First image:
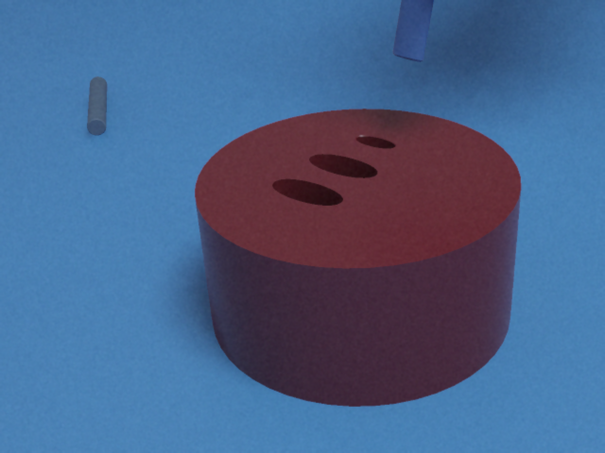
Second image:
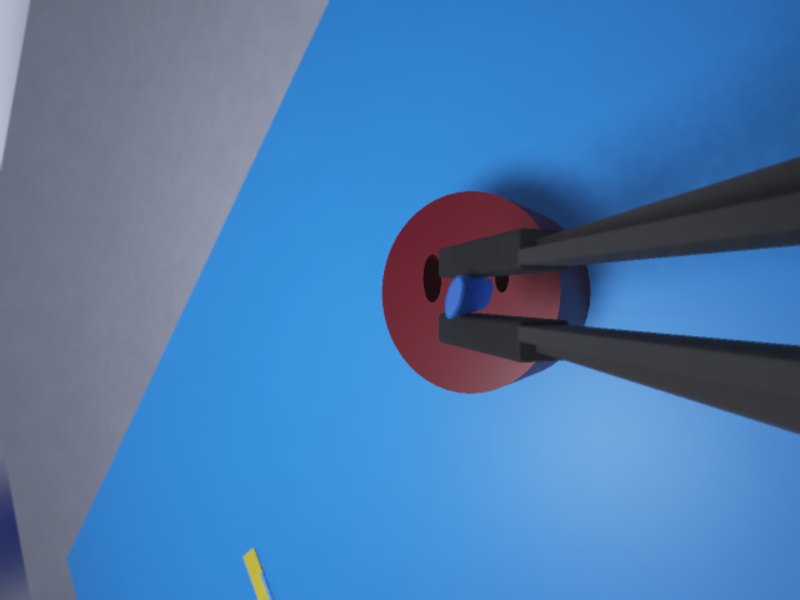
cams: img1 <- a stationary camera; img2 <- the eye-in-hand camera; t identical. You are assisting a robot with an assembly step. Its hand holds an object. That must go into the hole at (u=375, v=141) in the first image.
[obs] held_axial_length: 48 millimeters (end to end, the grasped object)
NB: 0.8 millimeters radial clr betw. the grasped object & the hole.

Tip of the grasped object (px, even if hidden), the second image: (486, 294)
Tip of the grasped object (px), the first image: (407, 58)
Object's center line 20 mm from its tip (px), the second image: (475, 295)
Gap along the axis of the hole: 0.025 m
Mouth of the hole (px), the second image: (501, 276)
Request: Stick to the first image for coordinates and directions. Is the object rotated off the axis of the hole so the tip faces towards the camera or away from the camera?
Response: Towards
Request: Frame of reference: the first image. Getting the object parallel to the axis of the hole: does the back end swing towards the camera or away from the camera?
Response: Towards
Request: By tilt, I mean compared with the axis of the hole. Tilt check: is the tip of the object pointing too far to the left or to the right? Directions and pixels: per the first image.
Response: left
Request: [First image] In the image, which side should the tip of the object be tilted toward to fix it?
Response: Right
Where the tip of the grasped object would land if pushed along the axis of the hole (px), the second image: (514, 294)
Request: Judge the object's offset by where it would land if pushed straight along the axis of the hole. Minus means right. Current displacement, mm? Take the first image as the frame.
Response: -9 mm
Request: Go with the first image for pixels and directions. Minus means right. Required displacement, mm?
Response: 9 mm
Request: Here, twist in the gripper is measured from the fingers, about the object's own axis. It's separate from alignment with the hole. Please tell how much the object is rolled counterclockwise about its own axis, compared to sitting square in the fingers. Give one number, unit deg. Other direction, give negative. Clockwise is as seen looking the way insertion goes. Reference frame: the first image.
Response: -16
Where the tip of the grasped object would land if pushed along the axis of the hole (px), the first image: (406, 140)
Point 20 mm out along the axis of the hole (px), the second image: (478, 274)
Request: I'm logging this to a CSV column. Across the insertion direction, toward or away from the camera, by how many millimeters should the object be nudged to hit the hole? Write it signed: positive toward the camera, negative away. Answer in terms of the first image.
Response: 1
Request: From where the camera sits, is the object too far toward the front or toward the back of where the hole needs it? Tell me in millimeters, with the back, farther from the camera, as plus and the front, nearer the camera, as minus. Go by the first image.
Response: +1 mm
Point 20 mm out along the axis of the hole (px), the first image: (374, 77)
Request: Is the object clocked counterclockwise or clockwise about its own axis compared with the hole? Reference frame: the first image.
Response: Clockwise
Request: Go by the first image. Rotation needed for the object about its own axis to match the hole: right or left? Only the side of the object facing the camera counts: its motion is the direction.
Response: Right
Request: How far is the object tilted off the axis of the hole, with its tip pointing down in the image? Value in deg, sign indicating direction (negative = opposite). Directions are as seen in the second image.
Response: 0
